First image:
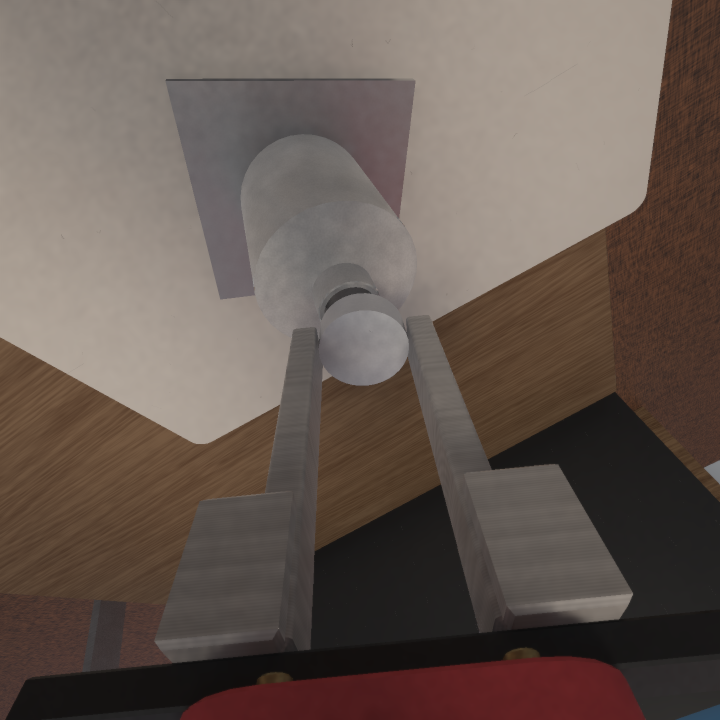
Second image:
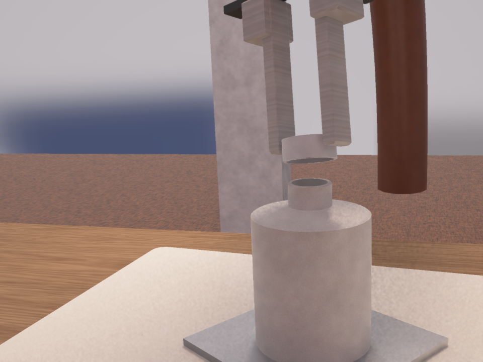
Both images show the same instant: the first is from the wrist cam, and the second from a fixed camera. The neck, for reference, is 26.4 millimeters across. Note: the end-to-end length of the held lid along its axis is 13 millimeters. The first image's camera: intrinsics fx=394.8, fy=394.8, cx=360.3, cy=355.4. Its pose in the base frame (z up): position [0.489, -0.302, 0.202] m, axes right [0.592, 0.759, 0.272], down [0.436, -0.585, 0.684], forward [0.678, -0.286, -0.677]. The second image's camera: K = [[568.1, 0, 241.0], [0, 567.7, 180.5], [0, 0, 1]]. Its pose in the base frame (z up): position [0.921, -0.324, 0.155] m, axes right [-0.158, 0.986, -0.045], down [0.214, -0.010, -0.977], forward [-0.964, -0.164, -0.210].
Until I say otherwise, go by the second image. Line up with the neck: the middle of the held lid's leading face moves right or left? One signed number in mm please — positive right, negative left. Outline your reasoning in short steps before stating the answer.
Leading end at (310, 160), neck at (309, 182)
Gap along the axis ≈ 13.3 mm
Pushed straight on, it lands at (310, 182)
Its miss has a component of 0.8 px right
Scale that way ≈ 1.69 px/mm
Offset = 0.8 / 1.69 = 0.5 mm
Answer: -0.5
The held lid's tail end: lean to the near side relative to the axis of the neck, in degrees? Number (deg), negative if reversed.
-16
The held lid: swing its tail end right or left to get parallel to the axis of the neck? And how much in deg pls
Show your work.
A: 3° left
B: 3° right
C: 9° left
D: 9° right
Leading end at (310, 160)
10 mm back along its center line: (308, 144)
If it were straight, that would be at (309, 144)
The difference has a component of 0.8 px left
At about 1.71 px/mm, that's 0.8 / 1.71 = 0.5 mm
Its tail end leans asin(0.5 / 10) = 3° that way, so its leading end points right
Answer: B
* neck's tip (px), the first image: (350, 309)
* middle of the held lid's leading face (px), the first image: (362, 331)
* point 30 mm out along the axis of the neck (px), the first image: (372, 361)
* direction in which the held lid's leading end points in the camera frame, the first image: [-0.05, -0.57, 0.82]
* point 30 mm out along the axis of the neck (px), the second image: (308, 132)
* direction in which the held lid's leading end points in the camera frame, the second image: [0.06, 1.00, -0.08]
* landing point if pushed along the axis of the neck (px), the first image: (353, 310)
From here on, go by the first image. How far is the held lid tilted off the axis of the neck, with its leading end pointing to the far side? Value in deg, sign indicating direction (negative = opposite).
14
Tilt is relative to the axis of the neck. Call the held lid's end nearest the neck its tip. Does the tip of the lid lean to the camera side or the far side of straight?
It leans to the far side, by 14°.
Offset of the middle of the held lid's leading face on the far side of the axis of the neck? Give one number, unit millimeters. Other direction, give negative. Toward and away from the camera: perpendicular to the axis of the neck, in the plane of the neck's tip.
0.6
